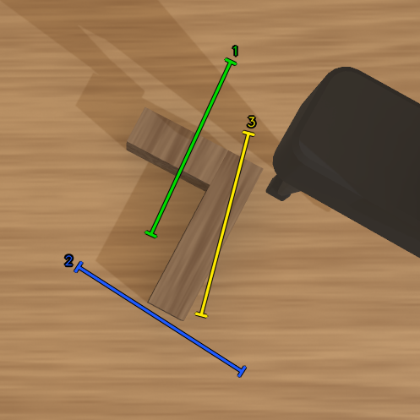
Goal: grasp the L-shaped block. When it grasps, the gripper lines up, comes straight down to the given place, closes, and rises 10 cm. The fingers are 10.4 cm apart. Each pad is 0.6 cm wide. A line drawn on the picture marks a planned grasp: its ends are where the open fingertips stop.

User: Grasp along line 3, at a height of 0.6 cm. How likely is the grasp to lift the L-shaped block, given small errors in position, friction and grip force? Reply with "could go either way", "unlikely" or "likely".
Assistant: unlikely
